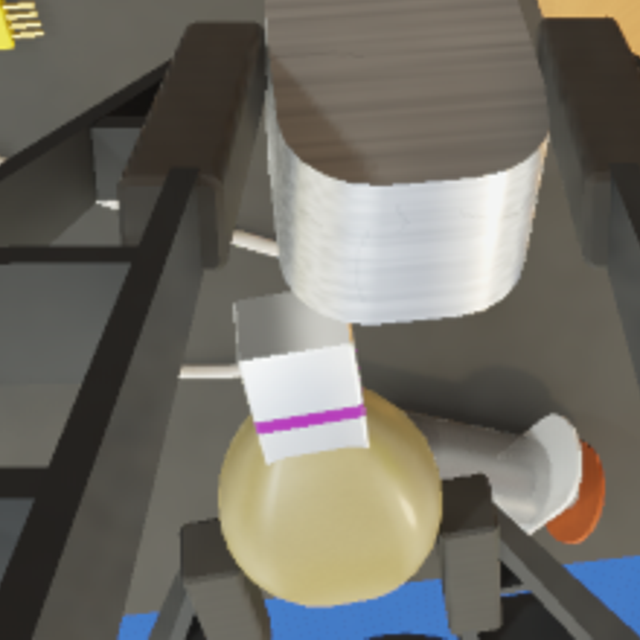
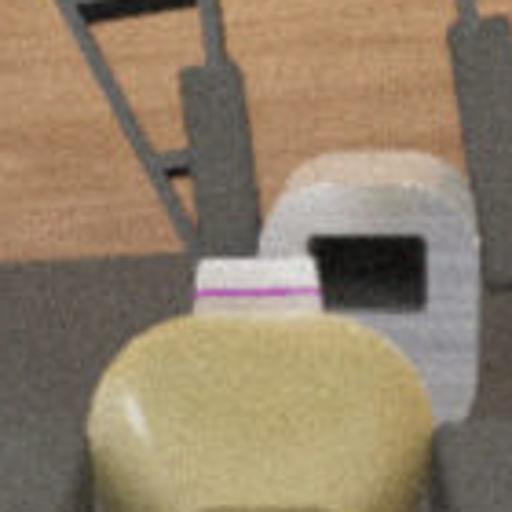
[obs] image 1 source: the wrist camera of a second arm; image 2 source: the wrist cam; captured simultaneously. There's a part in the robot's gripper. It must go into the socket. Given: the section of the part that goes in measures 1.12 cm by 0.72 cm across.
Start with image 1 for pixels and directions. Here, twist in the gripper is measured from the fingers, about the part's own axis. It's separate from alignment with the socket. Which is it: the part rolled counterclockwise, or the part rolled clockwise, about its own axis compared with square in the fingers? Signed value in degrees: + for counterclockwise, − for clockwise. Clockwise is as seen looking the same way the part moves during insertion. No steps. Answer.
0

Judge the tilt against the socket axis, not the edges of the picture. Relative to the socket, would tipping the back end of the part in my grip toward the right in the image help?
No

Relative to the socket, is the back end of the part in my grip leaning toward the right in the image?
Yes

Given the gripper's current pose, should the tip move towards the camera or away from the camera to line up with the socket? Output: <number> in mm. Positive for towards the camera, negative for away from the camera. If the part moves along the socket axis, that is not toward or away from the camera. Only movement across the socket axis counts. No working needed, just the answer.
-2.4

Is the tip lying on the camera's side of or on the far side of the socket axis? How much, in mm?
2.4 mm to the camera's side

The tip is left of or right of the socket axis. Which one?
Left

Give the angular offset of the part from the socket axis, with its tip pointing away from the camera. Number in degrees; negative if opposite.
-1

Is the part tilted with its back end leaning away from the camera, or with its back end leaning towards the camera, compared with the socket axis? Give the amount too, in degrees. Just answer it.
1 degree away

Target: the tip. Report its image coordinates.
(291,321)

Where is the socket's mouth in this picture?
(398,233)

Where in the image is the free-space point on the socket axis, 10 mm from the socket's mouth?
(393,295)

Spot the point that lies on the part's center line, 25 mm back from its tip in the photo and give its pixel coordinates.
(319,446)

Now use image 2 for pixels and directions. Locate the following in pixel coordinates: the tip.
(257,293)

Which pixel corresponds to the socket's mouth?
(366,273)

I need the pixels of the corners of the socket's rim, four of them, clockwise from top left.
(311,238), (422,239), (421,308), (312,307)

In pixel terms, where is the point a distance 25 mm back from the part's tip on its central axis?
(259,373)

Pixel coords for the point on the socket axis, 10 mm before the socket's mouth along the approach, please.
(361,299)

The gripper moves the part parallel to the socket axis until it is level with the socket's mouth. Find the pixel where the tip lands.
(270,264)

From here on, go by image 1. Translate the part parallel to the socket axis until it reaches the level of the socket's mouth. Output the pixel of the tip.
(291,250)

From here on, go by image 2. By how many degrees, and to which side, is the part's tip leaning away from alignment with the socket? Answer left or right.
7 degrees, left

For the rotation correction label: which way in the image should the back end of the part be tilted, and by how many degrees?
Left, 7°
